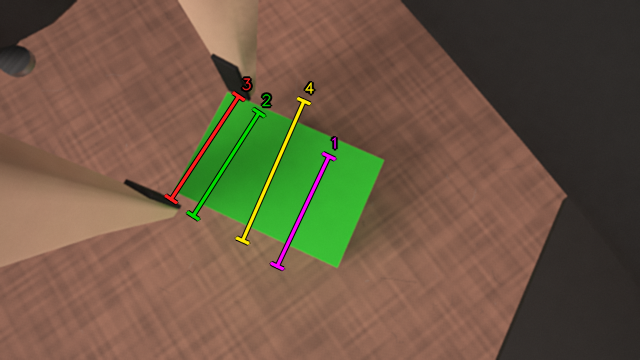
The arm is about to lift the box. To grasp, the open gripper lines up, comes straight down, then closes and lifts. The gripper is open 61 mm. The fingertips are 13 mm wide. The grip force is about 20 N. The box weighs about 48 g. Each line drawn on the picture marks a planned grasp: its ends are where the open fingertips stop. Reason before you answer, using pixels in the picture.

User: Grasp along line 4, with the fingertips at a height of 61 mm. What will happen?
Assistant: Open fingertips: [242, 240] and [303, 101]
Way in: clear.
Between the pads: nothing. They close 2 mm short of it.
Answer: The fingers miss it, and close on air.
